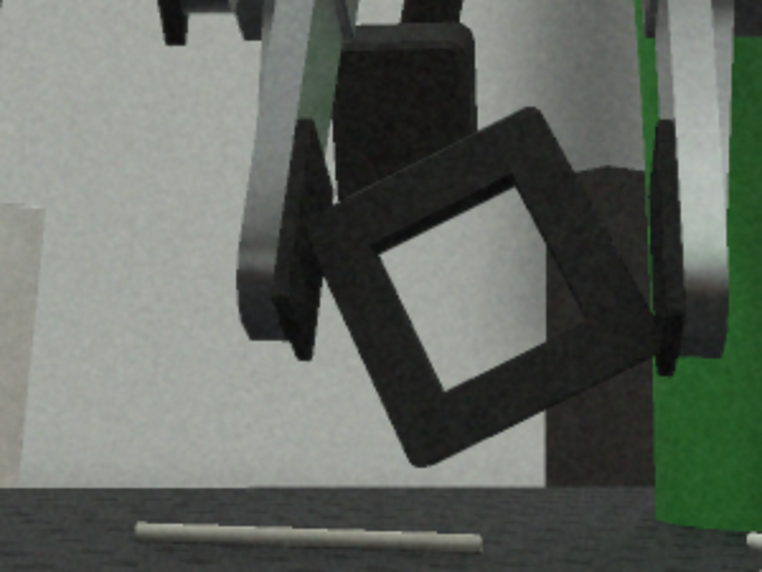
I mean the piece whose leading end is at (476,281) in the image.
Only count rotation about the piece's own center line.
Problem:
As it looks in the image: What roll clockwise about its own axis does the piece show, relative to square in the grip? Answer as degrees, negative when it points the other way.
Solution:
-28
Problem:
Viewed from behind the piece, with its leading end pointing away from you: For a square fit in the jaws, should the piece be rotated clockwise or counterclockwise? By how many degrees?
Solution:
Counterclockwise, 28°
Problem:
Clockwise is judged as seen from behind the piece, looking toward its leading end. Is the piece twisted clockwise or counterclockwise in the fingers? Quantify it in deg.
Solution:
Clockwise, 28°
